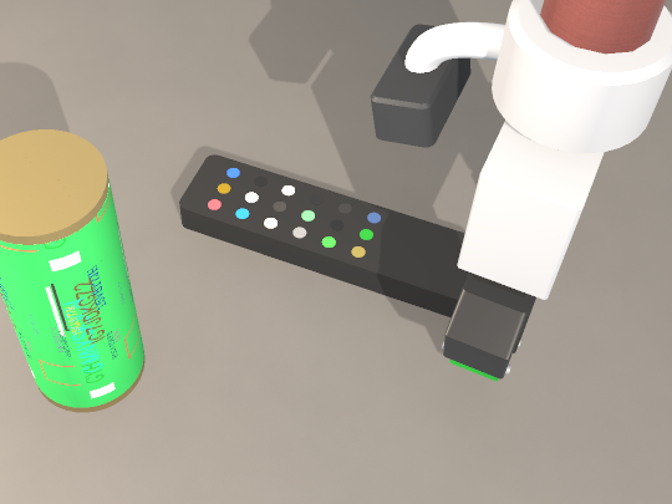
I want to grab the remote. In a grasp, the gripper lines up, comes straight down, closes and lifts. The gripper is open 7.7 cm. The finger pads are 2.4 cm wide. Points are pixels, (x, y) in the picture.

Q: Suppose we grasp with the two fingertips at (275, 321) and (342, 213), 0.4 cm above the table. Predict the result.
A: A finger hits the remote on the way in.
